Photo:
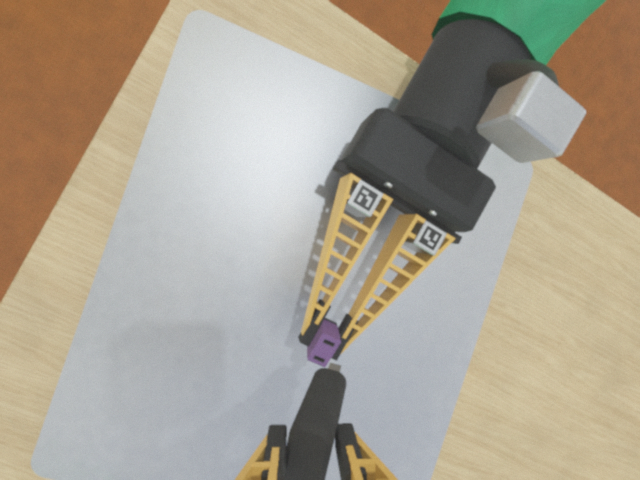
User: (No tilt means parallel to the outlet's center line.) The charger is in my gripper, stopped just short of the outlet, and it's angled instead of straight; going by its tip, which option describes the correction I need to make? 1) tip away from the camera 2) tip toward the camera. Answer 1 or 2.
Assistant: 2
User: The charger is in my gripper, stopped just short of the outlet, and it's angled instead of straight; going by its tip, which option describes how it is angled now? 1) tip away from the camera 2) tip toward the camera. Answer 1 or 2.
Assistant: 1
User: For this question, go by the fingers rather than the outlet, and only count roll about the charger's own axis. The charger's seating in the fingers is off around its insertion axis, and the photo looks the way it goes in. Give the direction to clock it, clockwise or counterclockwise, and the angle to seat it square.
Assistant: counterclockwise, 9°
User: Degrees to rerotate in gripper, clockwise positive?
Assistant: -9°
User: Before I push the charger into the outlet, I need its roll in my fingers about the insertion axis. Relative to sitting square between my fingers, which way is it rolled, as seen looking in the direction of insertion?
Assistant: Clockwise
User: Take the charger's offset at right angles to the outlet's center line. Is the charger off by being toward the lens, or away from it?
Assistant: Toward the lens, 5 mm.
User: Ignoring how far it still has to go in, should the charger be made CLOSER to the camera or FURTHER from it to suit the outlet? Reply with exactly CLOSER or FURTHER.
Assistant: FURTHER
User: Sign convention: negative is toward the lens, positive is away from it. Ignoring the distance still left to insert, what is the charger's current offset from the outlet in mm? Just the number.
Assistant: -5
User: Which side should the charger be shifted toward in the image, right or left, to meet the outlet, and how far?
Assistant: Left, 4 mm
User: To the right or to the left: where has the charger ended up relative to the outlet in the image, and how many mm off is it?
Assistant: To the right, 4 mm
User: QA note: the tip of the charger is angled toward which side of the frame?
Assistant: Right
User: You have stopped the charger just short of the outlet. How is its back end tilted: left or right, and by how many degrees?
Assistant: Left, 14°
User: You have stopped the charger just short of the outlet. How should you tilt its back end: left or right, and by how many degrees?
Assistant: Right, 14°
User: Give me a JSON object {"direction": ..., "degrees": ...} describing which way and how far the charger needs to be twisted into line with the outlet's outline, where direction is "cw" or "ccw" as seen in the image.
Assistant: {"direction": "cw", "degrees": 19}
